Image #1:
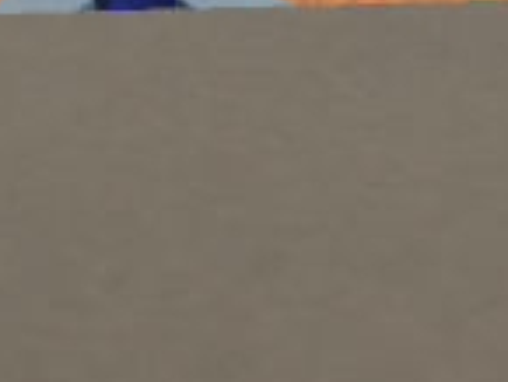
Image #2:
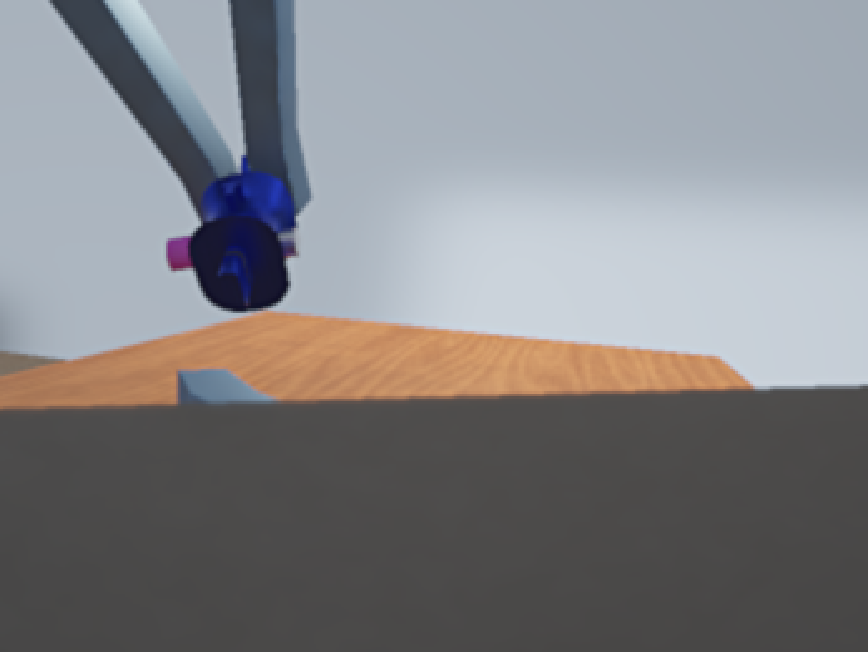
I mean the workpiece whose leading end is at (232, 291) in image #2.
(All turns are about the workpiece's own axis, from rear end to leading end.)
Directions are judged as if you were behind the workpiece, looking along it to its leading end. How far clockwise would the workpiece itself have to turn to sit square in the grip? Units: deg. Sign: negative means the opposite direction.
11
